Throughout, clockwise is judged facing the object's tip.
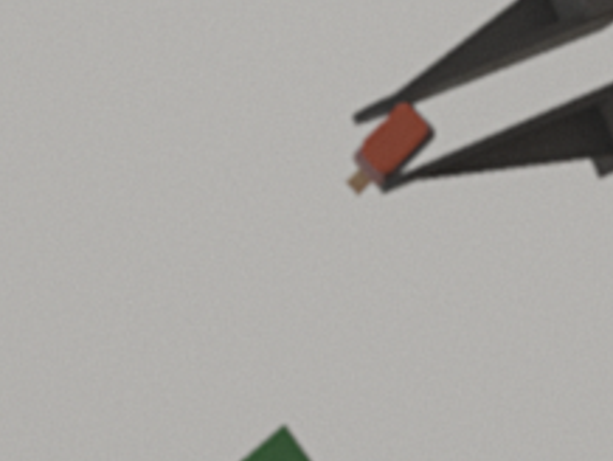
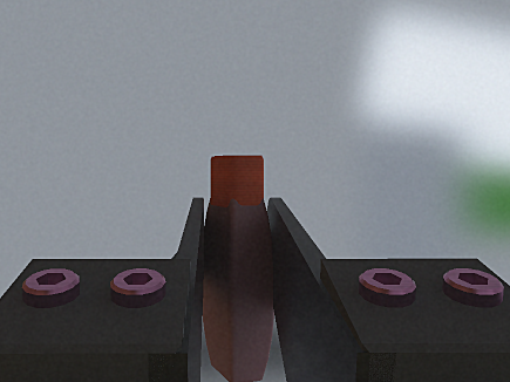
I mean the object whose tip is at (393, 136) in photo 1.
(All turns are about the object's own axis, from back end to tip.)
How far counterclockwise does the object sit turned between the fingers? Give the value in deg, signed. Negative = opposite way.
+20.9
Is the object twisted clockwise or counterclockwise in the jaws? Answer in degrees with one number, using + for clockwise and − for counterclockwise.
-20.9
